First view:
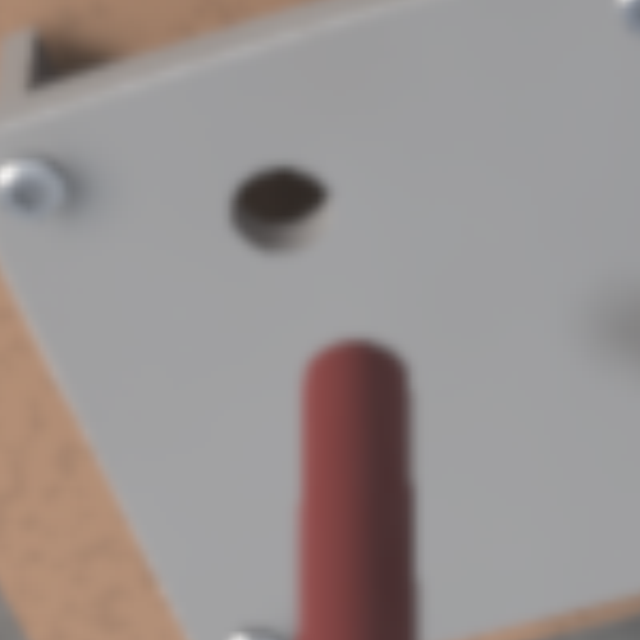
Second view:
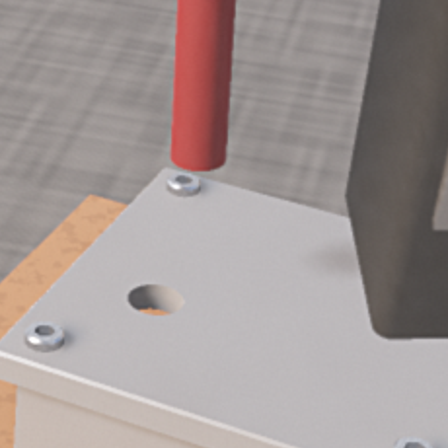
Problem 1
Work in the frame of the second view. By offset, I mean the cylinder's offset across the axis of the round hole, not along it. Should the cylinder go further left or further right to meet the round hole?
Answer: left
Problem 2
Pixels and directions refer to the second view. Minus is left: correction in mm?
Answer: -4.0 mm
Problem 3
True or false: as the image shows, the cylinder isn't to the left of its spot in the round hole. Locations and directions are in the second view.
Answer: True
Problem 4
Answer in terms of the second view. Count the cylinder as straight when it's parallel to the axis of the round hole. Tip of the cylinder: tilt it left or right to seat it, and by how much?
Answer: Left by 2°
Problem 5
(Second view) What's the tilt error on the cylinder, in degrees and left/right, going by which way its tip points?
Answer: 2° right
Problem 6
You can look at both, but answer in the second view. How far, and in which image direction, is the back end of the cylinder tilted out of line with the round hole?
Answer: 2° to the left
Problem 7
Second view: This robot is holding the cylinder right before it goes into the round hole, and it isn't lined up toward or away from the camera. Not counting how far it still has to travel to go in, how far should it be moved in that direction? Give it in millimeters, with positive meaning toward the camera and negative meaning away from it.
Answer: +3.2 mm
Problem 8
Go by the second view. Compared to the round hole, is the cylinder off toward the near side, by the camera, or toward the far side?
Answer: Toward the far side, 3.2 mm.
